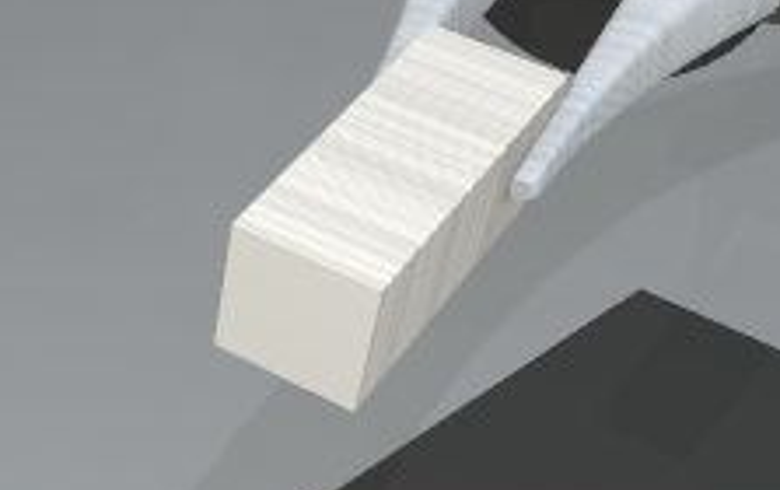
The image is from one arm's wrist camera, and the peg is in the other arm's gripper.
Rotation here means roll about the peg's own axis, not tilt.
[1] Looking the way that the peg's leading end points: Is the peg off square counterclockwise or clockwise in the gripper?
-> Counterclockwise

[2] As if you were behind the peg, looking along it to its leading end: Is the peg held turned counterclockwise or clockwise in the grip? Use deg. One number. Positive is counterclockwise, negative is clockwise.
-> +10

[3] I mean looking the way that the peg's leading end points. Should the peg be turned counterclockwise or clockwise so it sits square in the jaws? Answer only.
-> Clockwise
